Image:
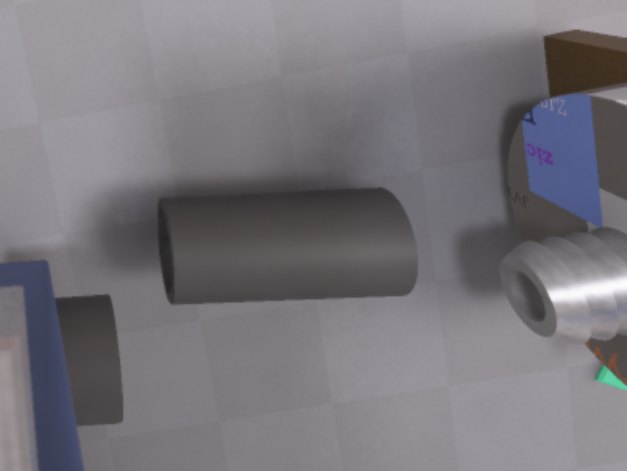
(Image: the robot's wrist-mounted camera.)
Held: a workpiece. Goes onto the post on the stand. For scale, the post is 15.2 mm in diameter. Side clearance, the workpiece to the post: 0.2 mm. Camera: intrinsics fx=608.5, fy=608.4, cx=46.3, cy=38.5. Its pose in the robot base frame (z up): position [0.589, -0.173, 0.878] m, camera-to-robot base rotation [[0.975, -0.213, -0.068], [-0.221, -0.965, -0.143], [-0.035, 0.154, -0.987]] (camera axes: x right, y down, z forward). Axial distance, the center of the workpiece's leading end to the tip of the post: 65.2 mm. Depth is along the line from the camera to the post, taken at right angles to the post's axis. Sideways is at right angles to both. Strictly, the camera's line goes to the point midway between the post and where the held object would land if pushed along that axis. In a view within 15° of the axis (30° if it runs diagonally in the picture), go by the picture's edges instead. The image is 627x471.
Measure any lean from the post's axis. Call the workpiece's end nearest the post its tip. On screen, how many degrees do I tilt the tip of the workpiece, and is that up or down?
5°, up
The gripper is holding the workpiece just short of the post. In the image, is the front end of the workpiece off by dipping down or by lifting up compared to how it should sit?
down
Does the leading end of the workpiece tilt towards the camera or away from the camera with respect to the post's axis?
Away
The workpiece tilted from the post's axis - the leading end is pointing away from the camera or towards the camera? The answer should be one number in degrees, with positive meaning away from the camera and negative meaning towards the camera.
7
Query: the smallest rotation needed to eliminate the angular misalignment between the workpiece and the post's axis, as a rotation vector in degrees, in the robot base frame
[0, -3, 9]
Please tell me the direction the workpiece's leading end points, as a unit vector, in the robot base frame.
[0.99, -0.15, -0.04]
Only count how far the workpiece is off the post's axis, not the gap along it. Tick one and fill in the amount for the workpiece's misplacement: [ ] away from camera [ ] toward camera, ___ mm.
Away from camera, 2.4 mm
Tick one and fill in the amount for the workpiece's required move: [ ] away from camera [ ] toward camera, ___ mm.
Toward camera, 2.4 mm
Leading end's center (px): (115, 355)
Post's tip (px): (526, 295)
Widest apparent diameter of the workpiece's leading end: 129 px
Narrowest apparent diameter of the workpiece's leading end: 8 px
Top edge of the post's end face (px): (507, 256)
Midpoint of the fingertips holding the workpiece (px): (14, 335)
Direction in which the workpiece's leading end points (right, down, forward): [1.00, -0.07, 0.00]
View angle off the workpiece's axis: 86°
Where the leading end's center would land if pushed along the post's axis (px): (512, 284)
